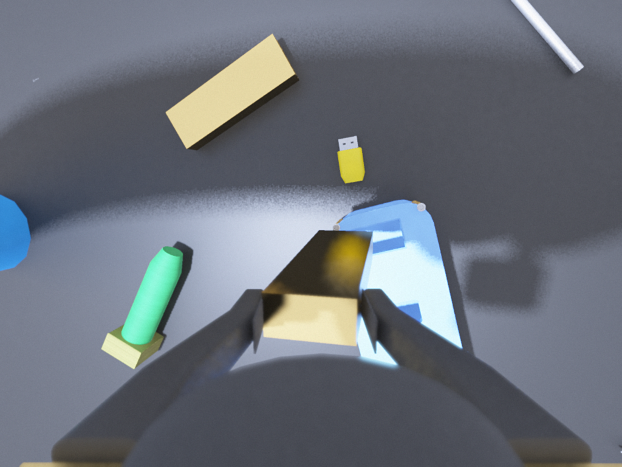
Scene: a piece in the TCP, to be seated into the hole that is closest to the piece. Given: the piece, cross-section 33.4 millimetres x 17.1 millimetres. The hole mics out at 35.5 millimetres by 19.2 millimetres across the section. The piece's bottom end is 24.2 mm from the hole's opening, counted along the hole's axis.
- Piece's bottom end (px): (345, 244)
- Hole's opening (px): (375, 239)
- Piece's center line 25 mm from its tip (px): (340, 255)
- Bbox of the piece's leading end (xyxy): [319, 229, 373, 258]
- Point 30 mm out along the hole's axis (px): (375, 247)
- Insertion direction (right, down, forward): [0.19, -0.15, 0.97]
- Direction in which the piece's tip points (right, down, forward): [0.23, -0.23, 0.95]
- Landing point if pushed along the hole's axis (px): (348, 238)
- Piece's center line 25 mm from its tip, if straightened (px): (342, 251)

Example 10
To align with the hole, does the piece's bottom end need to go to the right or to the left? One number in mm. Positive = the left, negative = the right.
-18.5

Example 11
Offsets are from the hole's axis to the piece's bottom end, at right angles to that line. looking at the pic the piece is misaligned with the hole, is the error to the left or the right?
to the left

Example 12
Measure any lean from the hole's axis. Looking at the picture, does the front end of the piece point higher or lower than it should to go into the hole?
higher

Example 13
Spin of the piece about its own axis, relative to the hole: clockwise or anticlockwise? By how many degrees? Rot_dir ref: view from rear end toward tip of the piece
15° clockwise

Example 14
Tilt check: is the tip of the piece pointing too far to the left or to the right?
right

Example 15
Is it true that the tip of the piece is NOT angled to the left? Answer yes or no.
yes
